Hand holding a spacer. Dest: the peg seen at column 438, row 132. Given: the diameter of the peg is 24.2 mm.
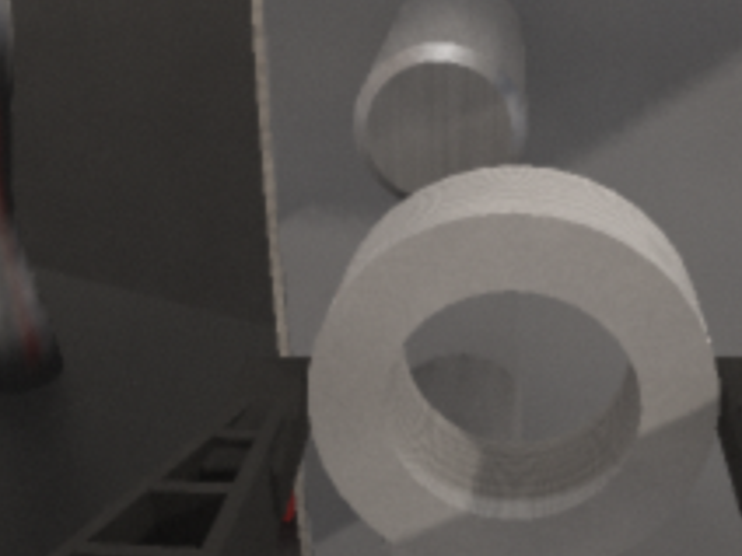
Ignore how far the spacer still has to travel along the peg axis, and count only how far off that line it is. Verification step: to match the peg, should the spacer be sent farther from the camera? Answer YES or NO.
NO
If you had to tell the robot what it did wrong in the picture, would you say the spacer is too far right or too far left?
I'd say it's too far right.
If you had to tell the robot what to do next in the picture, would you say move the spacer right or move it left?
I'd say move it left.
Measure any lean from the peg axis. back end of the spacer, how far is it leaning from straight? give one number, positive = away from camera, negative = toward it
-3.2°
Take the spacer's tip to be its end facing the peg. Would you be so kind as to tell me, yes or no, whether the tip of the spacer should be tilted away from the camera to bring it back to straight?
No
